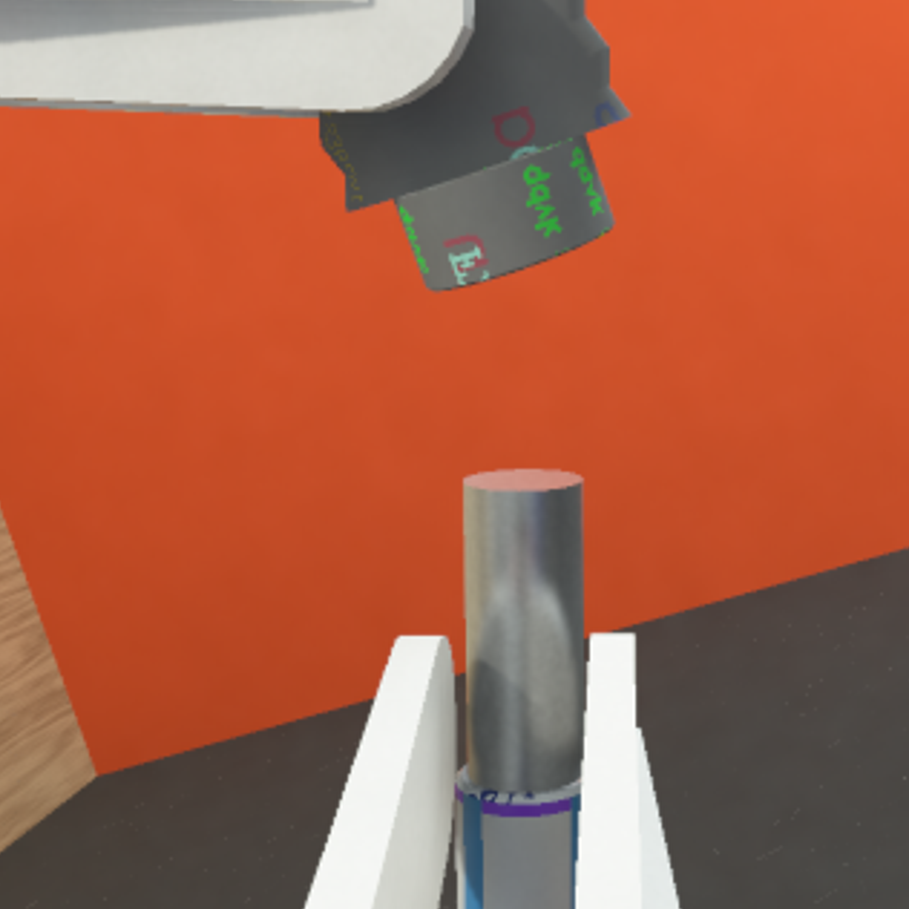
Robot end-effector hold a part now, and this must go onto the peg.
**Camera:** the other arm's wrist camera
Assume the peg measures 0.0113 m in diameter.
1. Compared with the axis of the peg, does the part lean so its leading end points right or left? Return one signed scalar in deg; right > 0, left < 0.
19

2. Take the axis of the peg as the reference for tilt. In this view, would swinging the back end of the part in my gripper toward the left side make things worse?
Yes

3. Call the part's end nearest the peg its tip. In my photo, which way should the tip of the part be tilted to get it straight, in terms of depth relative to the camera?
Toward the camera
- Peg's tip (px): (523, 479)
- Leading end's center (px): (521, 256)
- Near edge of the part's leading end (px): (524, 269)
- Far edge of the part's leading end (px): (519, 246)
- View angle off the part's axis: 83°
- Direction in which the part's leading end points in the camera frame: [0.31, 0.92, 0.23]
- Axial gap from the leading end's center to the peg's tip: 20.8 mm
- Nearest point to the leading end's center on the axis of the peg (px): (520, 257)
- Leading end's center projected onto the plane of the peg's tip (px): (524, 475)
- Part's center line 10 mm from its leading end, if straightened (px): (520, 148)
